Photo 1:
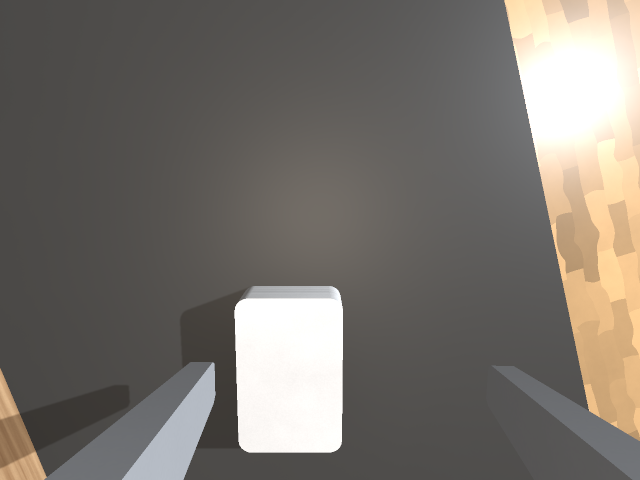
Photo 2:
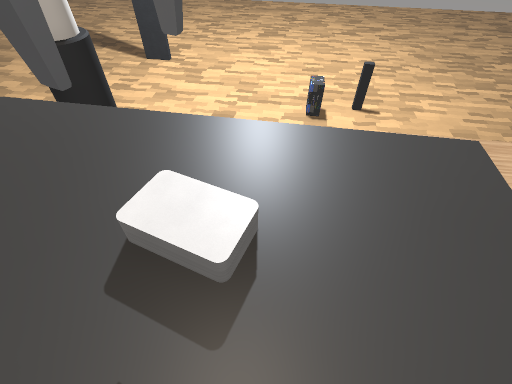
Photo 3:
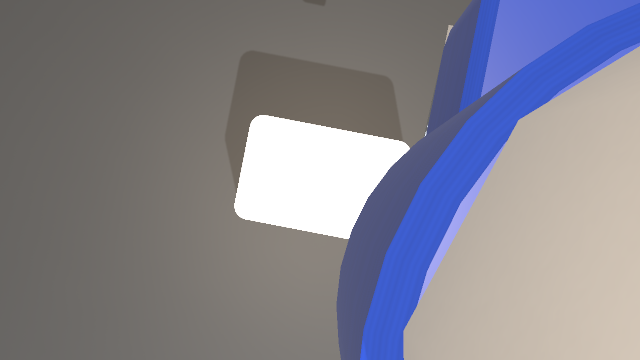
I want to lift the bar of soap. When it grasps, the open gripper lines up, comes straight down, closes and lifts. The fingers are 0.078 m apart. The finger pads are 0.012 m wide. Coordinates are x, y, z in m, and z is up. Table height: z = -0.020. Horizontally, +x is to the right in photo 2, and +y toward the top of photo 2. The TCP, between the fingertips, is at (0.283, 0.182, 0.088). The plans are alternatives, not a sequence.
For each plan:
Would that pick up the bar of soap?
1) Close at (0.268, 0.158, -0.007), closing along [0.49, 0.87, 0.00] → No.
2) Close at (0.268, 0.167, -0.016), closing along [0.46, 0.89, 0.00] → No.
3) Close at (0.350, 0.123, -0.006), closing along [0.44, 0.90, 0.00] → No.
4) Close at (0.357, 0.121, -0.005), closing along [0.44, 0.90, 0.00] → No.
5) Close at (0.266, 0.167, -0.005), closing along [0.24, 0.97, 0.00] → No.
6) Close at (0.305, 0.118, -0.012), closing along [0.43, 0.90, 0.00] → No.
